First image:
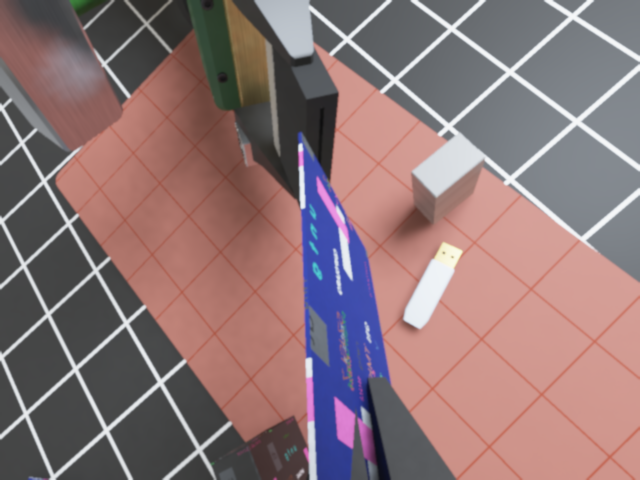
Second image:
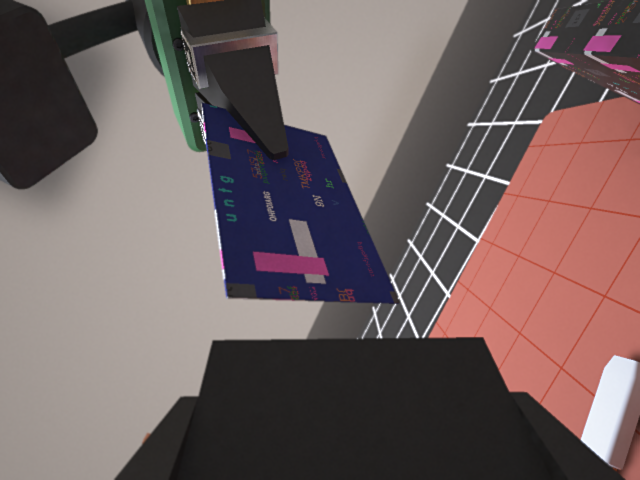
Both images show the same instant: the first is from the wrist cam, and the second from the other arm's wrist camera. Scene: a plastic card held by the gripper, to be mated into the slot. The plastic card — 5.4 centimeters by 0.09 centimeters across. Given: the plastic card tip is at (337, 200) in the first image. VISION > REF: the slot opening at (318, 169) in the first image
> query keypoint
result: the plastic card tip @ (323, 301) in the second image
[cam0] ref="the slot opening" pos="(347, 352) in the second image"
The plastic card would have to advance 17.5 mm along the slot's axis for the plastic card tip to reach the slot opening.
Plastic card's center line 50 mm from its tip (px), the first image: (356, 347)
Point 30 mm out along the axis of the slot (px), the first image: (351, 241)
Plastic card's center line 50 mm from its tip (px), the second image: (286, 180)
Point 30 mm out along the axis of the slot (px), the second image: (339, 272)
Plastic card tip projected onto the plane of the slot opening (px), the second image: (325, 352)
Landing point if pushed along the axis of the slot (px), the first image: (319, 159)
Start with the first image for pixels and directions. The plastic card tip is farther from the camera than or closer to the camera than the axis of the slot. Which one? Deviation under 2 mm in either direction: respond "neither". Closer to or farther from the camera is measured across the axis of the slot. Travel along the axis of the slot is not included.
Closer
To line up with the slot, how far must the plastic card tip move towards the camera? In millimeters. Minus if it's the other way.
-5.0
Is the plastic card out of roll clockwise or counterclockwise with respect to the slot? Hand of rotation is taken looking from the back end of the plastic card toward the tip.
Counterclockwise
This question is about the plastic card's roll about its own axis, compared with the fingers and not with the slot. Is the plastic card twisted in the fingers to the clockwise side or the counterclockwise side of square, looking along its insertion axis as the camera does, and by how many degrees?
the counterclockwise side, 23 degrees
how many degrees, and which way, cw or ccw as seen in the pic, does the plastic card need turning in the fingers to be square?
23° cw
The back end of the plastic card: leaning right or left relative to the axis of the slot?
Left
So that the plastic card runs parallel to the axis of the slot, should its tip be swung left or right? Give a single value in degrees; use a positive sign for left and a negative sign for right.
11
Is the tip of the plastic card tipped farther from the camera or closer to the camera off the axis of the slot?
Farther
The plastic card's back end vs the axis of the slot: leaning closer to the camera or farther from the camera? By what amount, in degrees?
Closer, 18 degrees
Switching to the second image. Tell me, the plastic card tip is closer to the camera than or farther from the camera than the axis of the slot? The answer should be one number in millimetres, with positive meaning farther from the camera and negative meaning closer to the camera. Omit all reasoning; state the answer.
-0.6
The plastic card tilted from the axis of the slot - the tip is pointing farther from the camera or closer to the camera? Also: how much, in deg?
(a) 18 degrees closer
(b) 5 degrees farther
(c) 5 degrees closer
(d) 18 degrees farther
d
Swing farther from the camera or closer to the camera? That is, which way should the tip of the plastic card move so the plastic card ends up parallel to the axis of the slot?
Closer
